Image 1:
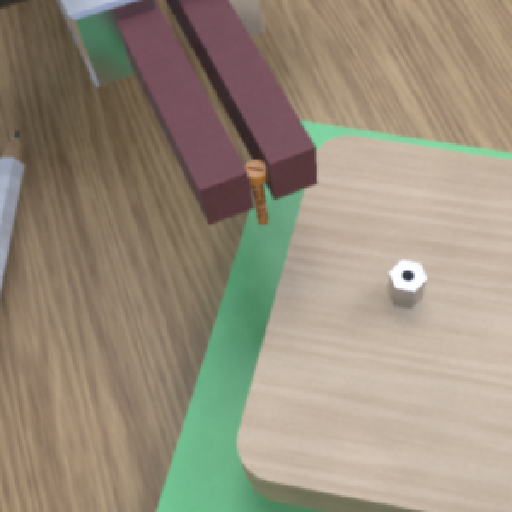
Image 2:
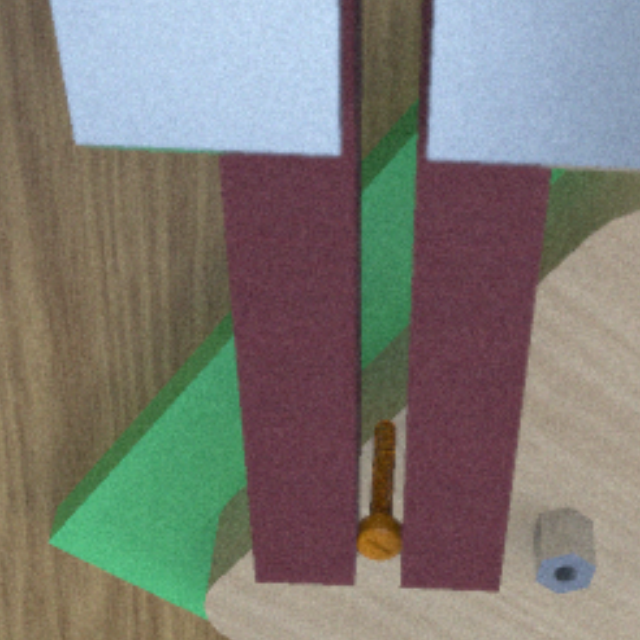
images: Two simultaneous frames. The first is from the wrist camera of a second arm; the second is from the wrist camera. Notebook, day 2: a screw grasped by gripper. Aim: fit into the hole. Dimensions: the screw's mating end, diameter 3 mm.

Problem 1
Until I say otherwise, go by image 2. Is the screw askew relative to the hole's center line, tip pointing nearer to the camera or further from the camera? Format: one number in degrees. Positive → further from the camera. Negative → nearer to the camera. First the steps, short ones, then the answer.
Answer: If it were straight, the screw would be seen about 42° from end-on
It's seen about 42° from end-on
Its rear end leans 42 - 42 = 0°
Final answer: 0
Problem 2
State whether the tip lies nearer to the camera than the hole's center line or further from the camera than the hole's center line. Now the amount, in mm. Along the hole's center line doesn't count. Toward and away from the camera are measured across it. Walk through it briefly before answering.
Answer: Image 2: tip at (385, 427), hole at (565, 574)
Image 1: tip at (263, 221), hole at (408, 275)
Let g be the gap along the axis, d the offset away from image 2's camera, and s the offset to the right in image 2
s ≈ -25.1 mm
In image 2 it looks -21.0 mm out along the axis: 0.75 g + 0.66 d + 0.05 s = -21.0
In image 1 it looks 9.1 mm out along the axis: 0.53 g - 0.66 d + 0.54 s = 9.1
Solving: g = 2.3 mm, d = -32.5 mm
Final answer: 32.5 mm nearer
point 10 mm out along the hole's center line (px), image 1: (411, 254)
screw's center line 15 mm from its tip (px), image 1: (257, 185)
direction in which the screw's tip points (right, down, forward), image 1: [0.00, 0.45, 0.89]
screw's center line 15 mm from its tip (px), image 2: (381, 508)
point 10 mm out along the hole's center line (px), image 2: (569, 625)
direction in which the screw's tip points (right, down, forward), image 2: [0.02, -0.75, 0.66]
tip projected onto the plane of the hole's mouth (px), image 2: (386, 416)
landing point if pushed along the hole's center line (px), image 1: (264, 226)
